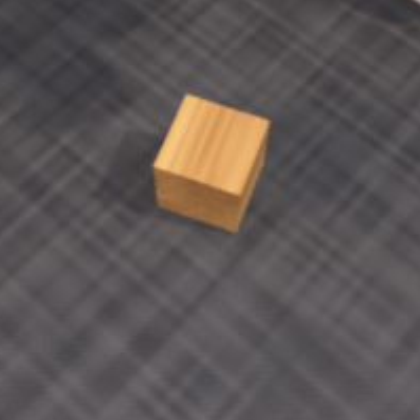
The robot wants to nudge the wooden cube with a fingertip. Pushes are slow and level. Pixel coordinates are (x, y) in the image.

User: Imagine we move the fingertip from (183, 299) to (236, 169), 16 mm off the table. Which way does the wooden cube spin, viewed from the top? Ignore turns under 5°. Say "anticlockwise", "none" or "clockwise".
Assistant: anticlockwise
